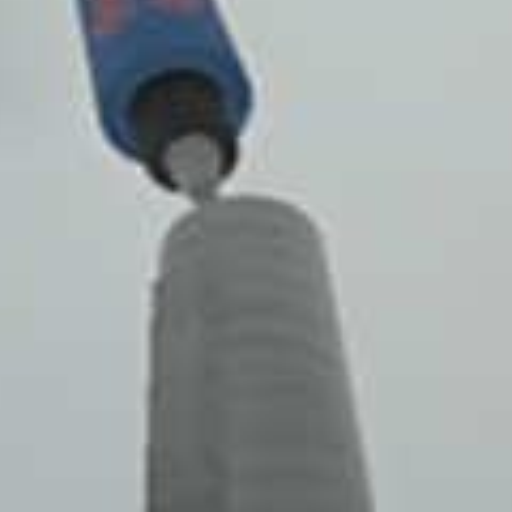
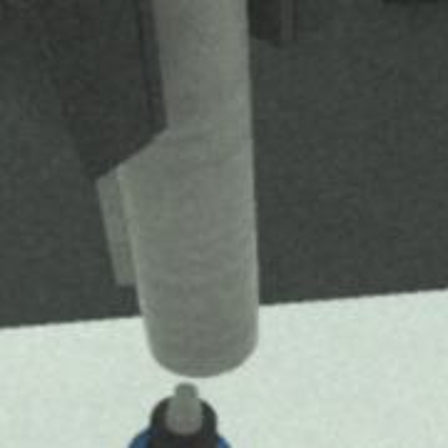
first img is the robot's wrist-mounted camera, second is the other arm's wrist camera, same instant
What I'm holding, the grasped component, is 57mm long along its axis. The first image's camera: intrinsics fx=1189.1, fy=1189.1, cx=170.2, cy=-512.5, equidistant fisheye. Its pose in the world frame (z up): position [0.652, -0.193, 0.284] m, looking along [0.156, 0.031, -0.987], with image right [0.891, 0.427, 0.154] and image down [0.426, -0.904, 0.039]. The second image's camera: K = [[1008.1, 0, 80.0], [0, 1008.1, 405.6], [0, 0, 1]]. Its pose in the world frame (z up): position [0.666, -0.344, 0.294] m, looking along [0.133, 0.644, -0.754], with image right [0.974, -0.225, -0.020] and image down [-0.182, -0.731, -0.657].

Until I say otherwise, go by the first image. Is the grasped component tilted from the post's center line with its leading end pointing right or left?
right
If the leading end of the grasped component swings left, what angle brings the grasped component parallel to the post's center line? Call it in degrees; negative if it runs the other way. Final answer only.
8
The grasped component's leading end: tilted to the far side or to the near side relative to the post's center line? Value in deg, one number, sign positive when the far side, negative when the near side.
4
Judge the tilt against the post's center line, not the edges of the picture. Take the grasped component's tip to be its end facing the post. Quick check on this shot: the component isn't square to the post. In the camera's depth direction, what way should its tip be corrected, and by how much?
Toward the camera, 4°
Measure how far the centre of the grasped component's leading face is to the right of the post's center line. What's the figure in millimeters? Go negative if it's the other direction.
1.4
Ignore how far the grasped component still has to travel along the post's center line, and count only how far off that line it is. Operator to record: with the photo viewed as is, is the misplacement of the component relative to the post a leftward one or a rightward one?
Rightward
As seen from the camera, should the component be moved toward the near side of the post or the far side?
near
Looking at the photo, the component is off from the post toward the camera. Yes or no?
No
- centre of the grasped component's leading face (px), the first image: [241, 257]
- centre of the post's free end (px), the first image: [203, 191]
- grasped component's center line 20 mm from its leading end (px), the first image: [253, 399]
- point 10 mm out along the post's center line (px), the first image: [222, 250]
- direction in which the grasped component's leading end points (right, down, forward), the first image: [0.01, 0.00, 1.00]
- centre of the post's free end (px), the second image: [186, 390]
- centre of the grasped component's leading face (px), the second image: [202, 335]
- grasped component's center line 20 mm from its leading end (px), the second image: [191, 229]
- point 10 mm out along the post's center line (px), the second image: [190, 342]
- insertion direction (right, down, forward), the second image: [0.02, 0.66, 0.75]
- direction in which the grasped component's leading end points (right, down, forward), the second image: [0.17, 0.59, 0.79]
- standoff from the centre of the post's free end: 10.7 mm
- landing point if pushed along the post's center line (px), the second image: [197, 387]
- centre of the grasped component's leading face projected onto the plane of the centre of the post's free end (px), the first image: [219, 194]
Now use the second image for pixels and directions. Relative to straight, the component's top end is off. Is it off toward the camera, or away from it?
toward
